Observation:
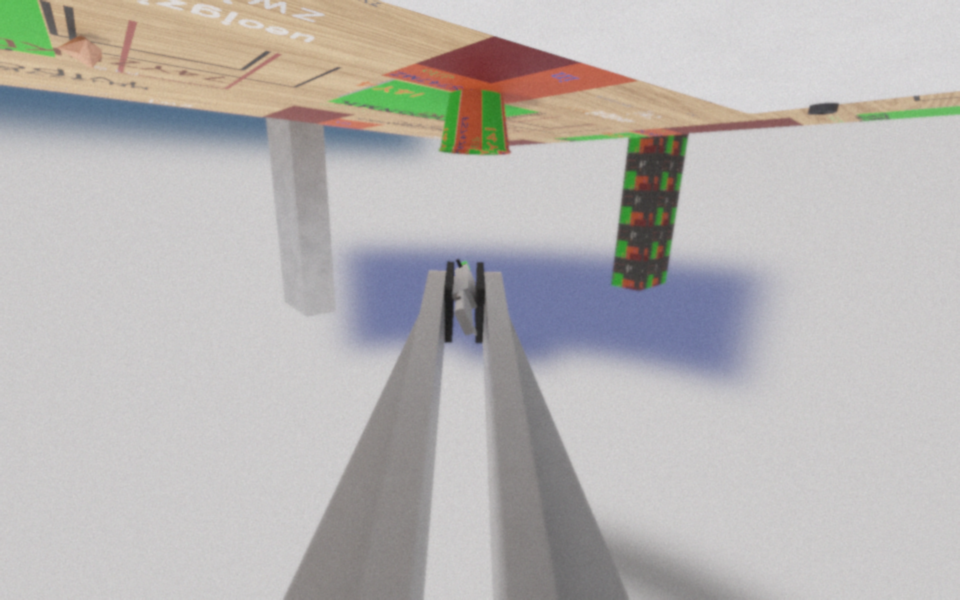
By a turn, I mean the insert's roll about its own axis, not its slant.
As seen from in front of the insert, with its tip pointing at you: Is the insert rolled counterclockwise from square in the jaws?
no
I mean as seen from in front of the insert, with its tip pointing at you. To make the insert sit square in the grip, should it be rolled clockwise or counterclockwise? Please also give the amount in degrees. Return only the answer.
26 deg counterclockwise
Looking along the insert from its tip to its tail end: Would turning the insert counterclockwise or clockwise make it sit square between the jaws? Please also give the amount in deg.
26 deg counterclockwise
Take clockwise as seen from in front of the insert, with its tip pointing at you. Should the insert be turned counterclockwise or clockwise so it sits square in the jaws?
counterclockwise
